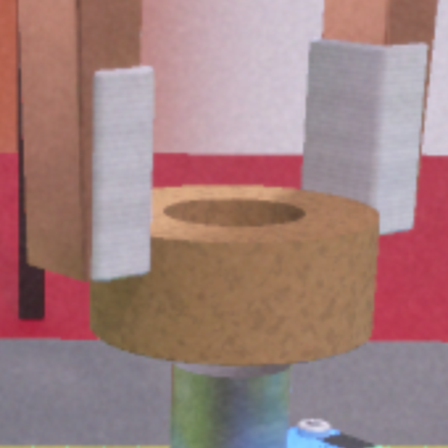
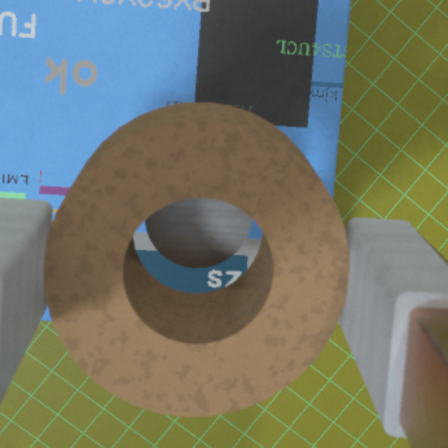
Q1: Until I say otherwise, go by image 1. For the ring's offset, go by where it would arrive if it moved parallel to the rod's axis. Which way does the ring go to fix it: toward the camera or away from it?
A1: Toward the camera, 1 mm.
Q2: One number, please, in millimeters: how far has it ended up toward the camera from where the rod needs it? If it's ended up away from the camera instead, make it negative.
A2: -1 mm
